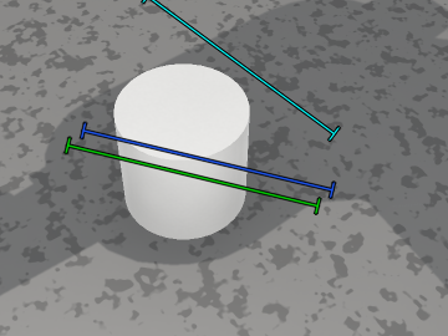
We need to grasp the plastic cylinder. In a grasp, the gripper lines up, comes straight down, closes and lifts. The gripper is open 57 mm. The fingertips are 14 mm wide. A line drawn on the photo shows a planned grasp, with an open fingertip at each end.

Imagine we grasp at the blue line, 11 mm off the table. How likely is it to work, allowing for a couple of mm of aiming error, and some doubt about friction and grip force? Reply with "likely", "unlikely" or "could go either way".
likely
